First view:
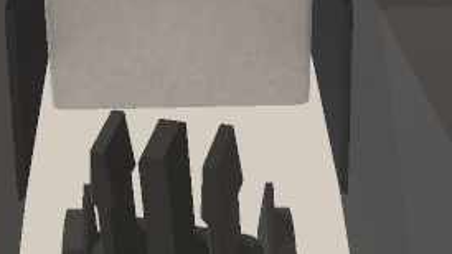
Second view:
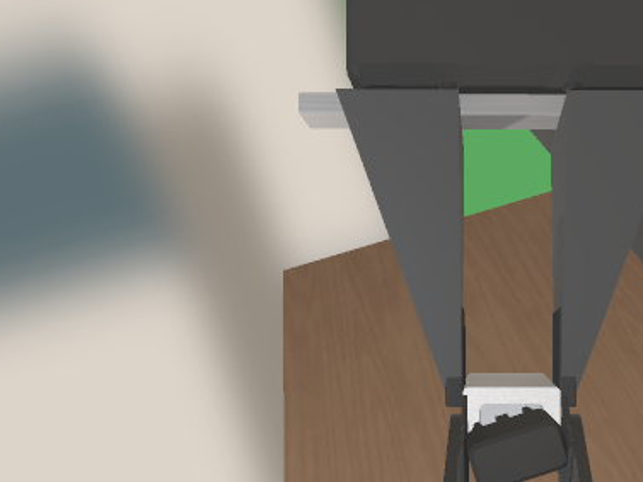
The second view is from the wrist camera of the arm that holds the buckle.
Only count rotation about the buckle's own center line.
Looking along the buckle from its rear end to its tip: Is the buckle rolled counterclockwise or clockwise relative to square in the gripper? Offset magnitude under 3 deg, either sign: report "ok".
counterclockwise
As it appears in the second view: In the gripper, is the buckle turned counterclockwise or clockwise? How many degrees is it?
counterclockwise, 17.4 deg
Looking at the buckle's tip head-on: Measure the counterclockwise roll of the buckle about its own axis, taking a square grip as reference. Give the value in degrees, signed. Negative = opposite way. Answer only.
-17.4
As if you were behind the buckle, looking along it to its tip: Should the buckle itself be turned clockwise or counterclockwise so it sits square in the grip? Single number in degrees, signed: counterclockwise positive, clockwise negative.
-17.4
